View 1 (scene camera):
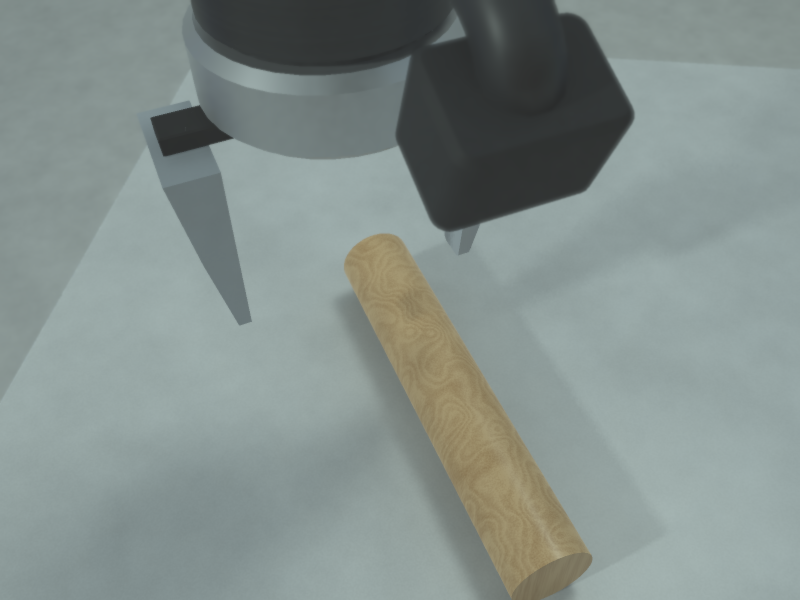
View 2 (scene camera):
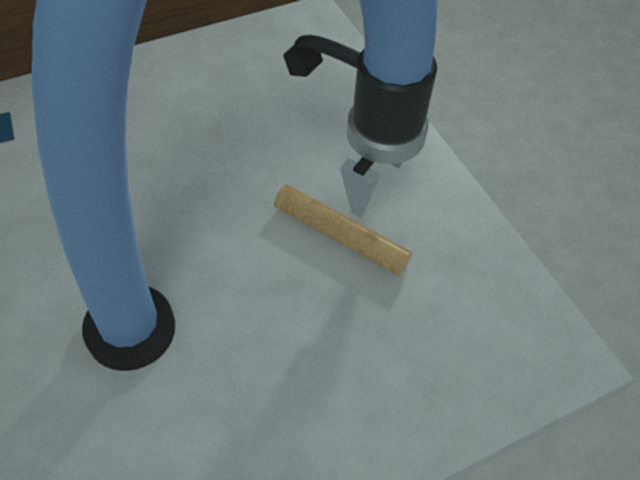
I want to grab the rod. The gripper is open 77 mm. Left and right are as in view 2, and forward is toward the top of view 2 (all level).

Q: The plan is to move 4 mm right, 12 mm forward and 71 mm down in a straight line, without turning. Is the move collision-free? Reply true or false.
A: false
